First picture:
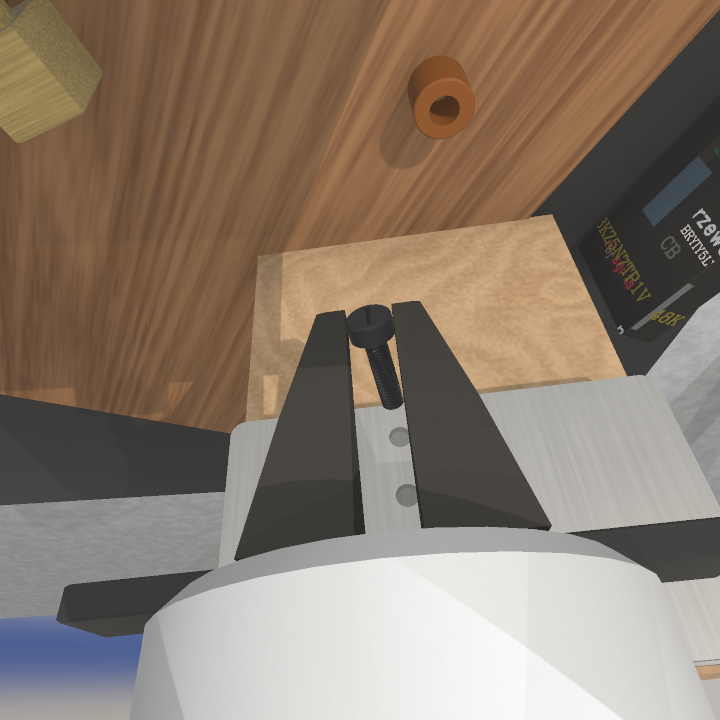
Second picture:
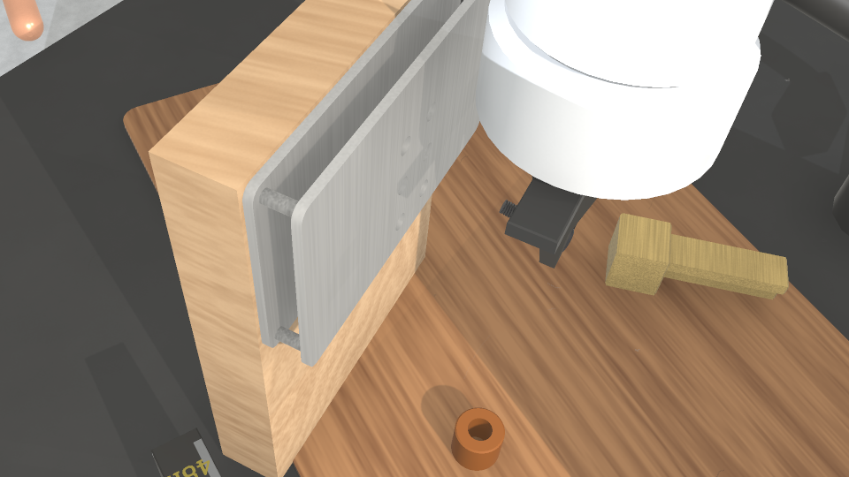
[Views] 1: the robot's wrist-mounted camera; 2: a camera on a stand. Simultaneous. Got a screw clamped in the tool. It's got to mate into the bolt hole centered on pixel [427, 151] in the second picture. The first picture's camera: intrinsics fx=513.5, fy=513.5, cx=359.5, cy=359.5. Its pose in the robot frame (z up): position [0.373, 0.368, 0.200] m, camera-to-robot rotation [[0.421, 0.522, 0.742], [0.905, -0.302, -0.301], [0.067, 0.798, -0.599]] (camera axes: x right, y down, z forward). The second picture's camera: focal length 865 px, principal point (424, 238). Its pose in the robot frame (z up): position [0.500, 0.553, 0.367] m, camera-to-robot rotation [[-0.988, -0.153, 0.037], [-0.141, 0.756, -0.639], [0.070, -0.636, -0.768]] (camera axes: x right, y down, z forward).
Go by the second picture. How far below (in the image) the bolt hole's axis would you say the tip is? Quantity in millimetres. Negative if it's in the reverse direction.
8.2
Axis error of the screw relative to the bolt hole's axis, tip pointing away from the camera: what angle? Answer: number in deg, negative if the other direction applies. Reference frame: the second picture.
-19
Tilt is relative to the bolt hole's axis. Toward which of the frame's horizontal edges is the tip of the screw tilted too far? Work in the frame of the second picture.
Toward the top edge
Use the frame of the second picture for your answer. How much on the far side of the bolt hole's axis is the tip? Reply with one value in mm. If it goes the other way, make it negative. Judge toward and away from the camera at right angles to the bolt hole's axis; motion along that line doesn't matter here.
10.3
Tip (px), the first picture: (393, 402)
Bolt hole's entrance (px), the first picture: (407, 495)
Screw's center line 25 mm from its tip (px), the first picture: (370, 325)
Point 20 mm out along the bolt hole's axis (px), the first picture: (404, 467)
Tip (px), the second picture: (502, 206)
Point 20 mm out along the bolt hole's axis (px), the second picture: (476, 171)
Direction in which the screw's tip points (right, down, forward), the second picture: [-0.88, -0.47, -0.09]
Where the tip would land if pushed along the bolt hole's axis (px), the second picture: (425, 174)
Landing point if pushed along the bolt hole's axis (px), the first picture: (399, 456)
